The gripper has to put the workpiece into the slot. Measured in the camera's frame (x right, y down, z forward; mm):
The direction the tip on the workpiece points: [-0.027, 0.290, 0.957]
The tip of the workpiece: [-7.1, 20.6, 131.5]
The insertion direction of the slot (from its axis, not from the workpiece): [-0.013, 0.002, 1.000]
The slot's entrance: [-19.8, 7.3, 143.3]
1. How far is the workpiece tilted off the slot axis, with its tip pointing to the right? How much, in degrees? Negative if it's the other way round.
-1
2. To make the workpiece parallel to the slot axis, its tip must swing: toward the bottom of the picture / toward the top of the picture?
up
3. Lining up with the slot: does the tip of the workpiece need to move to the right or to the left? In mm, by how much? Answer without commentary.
left, 12.5 mm
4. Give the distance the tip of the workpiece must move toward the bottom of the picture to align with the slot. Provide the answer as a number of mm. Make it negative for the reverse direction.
-13.3
